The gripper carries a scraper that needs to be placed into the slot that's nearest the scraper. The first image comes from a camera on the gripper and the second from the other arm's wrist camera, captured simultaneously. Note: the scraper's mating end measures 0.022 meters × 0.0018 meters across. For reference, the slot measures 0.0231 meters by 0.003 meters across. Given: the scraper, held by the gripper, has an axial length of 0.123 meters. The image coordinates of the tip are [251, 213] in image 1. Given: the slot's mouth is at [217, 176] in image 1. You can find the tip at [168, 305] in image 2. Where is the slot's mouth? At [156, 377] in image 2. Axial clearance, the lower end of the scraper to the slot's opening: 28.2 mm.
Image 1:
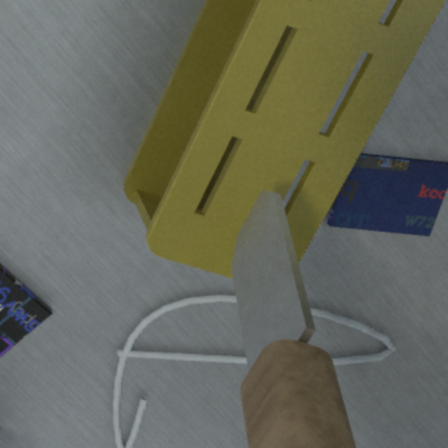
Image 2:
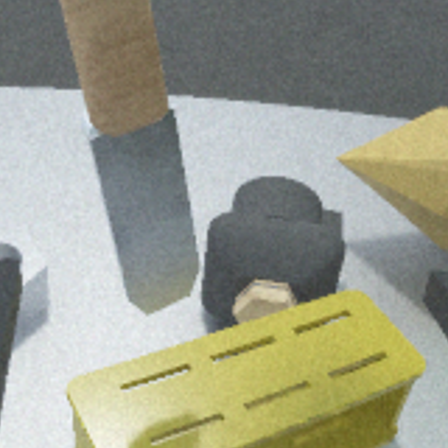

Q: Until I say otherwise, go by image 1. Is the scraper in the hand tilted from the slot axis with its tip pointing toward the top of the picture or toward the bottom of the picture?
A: Up
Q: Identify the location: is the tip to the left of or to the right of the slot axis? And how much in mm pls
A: 0 mm
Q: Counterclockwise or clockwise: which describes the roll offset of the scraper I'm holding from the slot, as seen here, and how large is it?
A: Counterclockwise, 3°.
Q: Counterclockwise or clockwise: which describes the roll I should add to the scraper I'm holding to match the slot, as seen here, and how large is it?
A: Clockwise, 3°.
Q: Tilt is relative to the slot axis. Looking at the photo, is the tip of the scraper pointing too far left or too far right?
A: It's pointing too far right.
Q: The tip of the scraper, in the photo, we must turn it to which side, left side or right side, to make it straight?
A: left
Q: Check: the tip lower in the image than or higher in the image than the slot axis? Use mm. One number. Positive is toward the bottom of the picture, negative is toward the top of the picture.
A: -3
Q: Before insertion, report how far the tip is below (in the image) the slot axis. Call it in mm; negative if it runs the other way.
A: -3
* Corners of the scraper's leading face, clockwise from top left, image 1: [261, 190], [265, 191], [241, 235], [237, 234]
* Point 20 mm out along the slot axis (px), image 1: [239, 209]
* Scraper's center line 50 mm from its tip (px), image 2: [136, 147]
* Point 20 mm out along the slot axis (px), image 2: [159, 330]
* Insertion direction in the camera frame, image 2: [0.00, 0.72, 0.69]
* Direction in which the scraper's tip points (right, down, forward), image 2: [0.19, 0.74, 0.64]
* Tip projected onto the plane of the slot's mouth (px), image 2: [163, 373]
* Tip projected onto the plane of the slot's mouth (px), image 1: [219, 167]
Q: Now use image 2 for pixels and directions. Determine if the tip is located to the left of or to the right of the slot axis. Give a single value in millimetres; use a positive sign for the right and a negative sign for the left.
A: +2
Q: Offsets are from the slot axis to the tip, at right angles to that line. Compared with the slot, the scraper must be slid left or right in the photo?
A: Left
